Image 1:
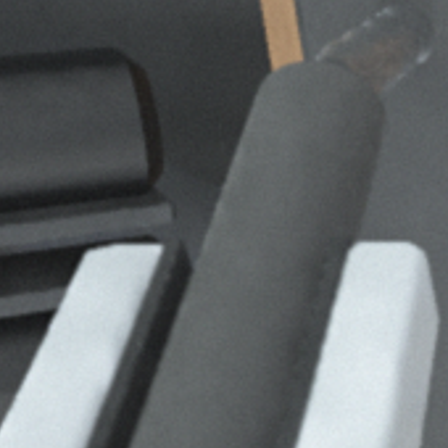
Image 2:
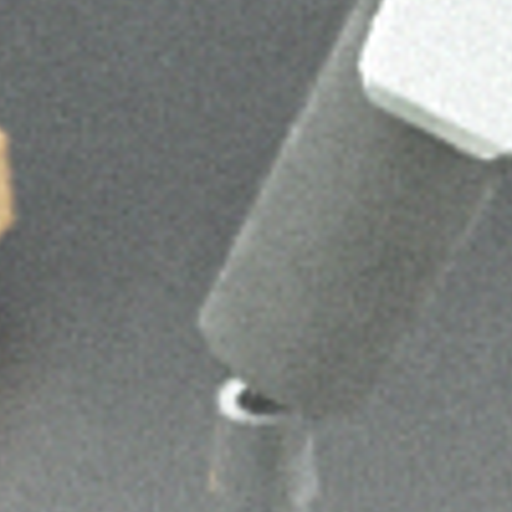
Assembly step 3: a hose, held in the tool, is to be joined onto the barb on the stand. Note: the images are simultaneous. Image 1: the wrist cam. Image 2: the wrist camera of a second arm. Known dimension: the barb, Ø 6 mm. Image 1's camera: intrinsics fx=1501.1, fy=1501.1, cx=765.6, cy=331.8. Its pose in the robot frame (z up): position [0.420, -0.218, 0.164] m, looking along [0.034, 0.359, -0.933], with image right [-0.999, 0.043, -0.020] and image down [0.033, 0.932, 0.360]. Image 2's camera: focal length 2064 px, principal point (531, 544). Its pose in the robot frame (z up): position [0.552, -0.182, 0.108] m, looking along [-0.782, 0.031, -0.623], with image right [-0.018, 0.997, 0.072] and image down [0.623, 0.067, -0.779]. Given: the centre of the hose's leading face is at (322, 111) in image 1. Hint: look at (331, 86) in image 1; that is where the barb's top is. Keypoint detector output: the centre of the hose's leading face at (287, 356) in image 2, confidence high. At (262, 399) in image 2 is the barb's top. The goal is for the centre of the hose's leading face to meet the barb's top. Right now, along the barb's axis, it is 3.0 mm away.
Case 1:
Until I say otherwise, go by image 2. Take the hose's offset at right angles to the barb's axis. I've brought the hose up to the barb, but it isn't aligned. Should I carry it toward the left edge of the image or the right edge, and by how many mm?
The left edge, 1 mm
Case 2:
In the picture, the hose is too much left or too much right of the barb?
Too much right
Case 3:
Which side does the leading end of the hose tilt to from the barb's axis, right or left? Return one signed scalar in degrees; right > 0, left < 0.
-24
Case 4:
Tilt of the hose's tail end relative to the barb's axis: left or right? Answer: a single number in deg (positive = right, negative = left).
+24
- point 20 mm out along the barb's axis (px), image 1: (248, 146)
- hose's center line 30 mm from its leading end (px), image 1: (241, 382)
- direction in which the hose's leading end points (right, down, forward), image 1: [-0.03, -0.70, 0.71]
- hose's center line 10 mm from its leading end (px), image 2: (366, 209)
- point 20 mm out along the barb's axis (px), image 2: (258, 59)
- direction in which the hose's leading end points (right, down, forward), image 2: [-0.47, 0.70, 0.53]
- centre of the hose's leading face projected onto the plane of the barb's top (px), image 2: (287, 401)
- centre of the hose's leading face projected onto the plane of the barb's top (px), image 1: (333, 103)
